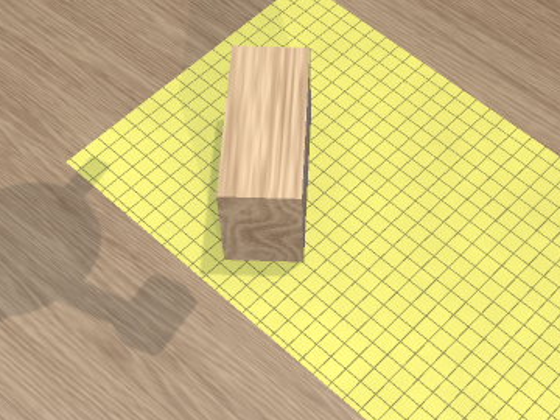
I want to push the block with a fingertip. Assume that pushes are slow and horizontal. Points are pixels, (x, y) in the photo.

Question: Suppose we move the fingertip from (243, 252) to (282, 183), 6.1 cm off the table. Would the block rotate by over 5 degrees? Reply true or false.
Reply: true

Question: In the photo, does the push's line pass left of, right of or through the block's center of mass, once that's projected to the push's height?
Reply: Right of it

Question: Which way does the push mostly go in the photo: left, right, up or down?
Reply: up
